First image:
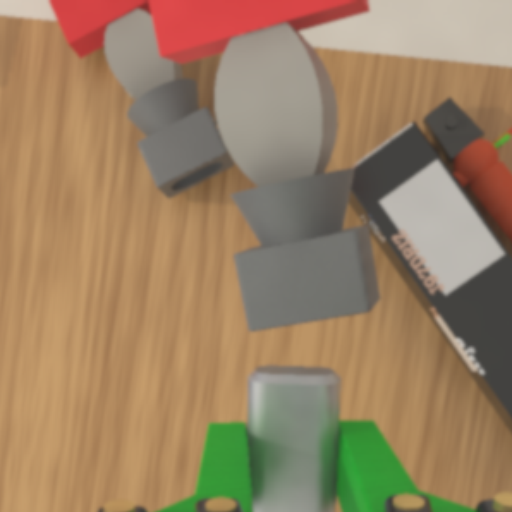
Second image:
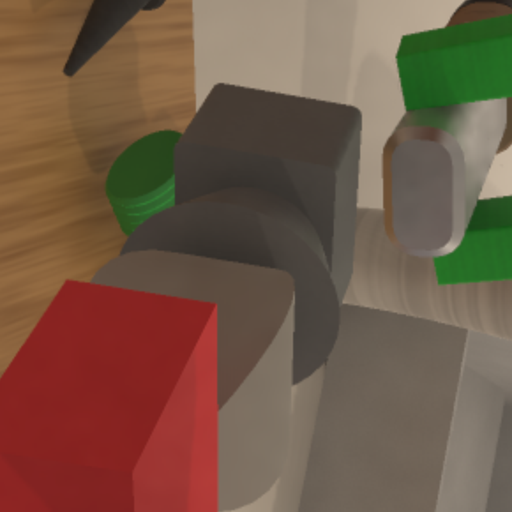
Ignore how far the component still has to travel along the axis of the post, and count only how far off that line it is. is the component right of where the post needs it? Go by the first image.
yes
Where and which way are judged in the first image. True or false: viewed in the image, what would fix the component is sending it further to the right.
False
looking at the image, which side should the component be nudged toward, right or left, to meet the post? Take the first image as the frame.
left
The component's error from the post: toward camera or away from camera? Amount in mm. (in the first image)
Away from camera, 15 mm.
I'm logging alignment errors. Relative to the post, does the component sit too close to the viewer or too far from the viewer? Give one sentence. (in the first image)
It sits too far from the viewer.
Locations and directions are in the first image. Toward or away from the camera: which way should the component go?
Toward the camera
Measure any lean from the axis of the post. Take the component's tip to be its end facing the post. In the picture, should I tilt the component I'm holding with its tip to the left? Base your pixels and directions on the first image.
Yes
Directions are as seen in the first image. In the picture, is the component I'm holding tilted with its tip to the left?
No
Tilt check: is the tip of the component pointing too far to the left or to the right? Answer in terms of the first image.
right
